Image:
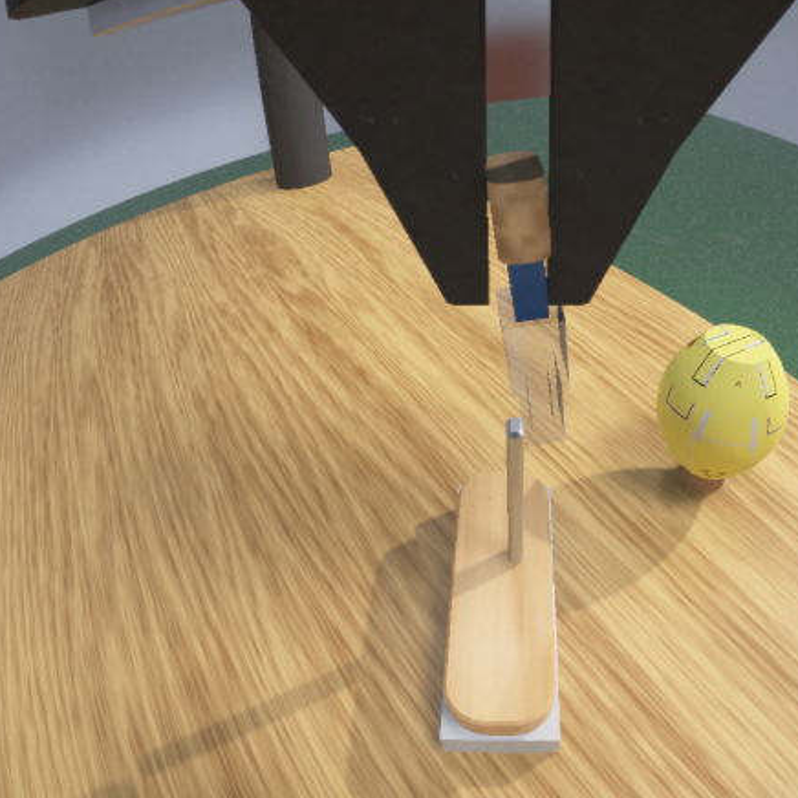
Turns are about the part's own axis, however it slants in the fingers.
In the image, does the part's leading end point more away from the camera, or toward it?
Away
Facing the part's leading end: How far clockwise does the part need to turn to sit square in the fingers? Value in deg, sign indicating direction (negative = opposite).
-6
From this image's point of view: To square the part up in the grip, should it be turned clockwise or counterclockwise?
Clockwise
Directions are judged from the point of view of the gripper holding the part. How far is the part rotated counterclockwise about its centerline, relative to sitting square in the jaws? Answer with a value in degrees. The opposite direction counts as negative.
6
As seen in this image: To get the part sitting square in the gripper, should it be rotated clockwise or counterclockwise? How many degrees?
6 deg clockwise
